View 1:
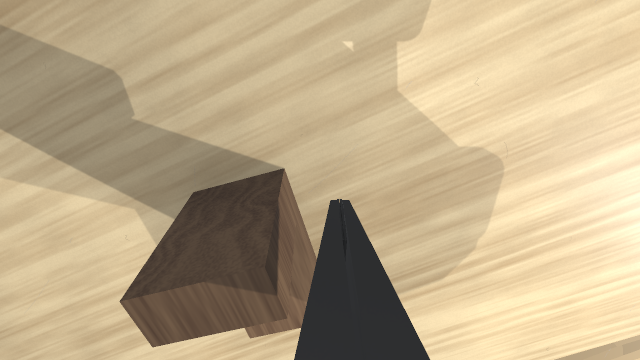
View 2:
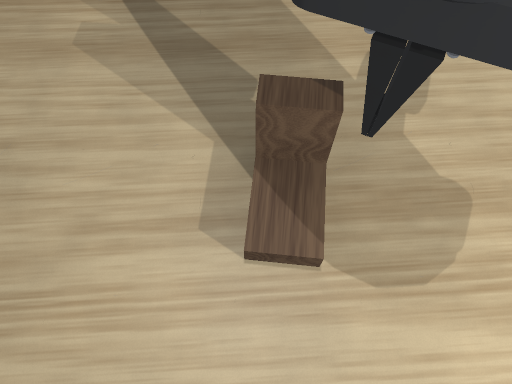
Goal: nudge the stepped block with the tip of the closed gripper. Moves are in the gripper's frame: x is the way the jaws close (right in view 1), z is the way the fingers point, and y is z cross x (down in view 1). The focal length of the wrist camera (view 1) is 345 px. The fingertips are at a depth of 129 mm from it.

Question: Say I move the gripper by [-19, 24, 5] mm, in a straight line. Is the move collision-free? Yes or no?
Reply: No

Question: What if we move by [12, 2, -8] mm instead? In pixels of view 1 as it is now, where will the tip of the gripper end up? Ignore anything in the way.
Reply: [372, 235]

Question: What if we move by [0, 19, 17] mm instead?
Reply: [334, 230]
